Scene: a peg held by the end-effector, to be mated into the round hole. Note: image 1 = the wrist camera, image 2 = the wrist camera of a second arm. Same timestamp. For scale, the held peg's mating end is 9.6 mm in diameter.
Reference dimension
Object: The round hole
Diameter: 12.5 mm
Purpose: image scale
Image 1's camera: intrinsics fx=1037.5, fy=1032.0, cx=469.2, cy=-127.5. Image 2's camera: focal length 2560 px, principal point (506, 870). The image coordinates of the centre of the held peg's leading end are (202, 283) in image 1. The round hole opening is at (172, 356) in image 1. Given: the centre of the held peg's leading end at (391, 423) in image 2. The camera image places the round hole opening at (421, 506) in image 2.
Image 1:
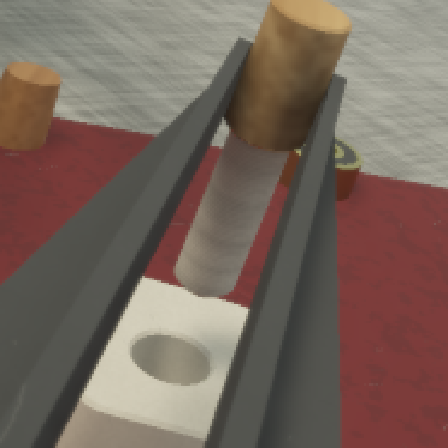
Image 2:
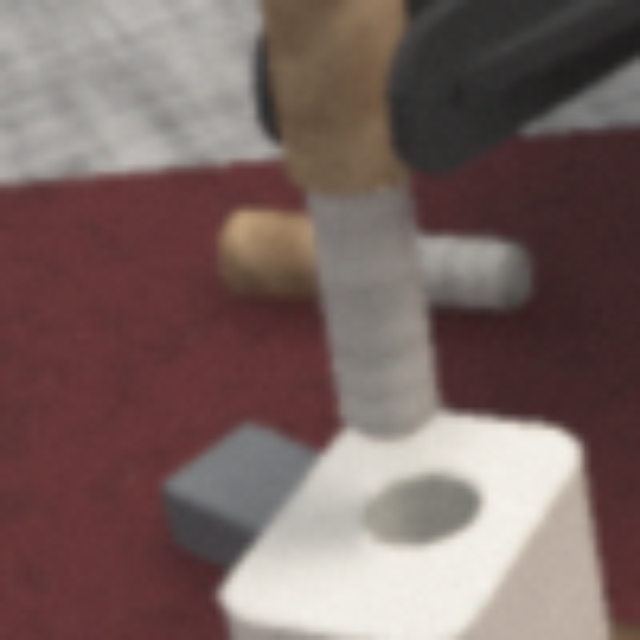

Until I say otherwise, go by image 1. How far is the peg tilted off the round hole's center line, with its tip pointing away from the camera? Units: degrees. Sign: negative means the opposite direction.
5.8
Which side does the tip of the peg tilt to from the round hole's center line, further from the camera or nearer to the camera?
further
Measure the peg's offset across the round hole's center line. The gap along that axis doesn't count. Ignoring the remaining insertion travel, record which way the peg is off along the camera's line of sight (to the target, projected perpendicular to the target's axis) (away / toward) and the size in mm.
Away, 2 mm
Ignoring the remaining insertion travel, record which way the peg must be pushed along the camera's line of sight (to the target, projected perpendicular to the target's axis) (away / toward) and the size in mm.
Toward, 2 mm
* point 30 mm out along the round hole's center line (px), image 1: (244, 178)
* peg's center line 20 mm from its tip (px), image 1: (247, 171)
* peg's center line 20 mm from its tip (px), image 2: (365, 237)
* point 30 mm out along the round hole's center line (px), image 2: (367, 252)
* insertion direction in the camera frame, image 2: [0.15, 0.71, 0.69]
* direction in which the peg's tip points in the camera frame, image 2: [0.10, 0.77, 0.63]
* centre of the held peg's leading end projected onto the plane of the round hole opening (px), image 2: (411, 516)
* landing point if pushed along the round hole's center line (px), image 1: (175, 350)
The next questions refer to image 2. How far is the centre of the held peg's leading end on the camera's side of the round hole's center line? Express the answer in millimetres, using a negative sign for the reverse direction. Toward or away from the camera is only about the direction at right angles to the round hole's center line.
1
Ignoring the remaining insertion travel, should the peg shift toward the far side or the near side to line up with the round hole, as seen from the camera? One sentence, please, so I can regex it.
It should shift toward the far side.
